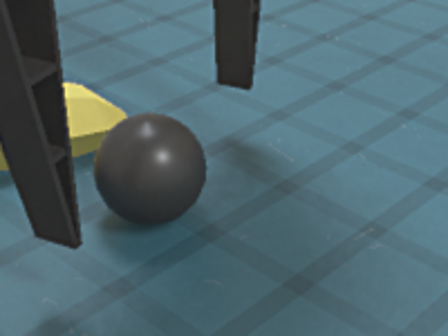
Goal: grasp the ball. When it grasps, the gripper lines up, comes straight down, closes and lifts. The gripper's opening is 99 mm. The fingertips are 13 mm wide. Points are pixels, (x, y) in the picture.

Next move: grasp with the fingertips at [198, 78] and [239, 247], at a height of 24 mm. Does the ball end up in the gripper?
No
